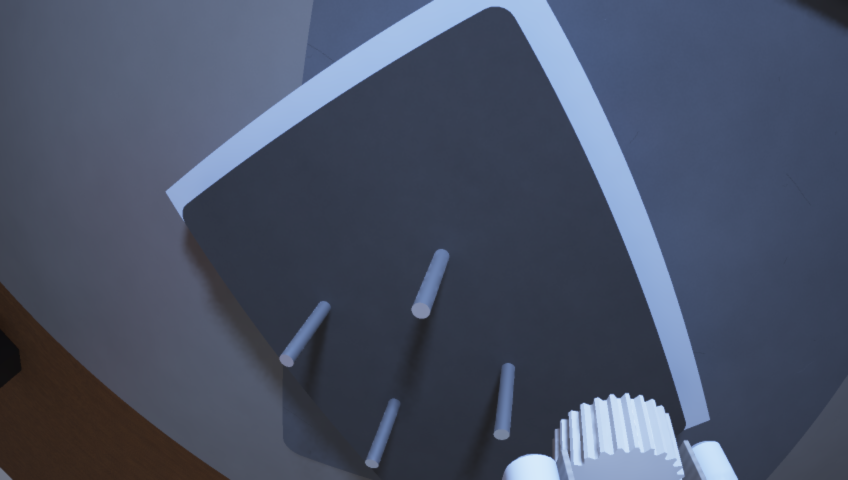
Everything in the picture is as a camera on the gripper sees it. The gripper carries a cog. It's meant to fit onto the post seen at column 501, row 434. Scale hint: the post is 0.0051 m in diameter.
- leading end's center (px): (612, 437)
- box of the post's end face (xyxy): [493, 429, 509, 439]
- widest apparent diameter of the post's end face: 16 px
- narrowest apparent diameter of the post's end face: 11 px
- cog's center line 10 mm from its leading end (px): (616, 469)
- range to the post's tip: 15.4 cm
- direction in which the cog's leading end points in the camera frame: [0.22, -0.39, 0.89]
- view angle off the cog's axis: 48°
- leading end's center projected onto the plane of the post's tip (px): (602, 373)
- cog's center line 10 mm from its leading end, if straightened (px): (616, 469)
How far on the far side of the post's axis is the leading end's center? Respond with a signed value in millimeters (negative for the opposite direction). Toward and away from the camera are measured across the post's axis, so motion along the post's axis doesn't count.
-23.7
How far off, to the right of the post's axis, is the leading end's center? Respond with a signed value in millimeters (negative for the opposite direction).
30.7
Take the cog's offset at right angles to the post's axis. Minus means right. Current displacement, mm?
-30.7 mm
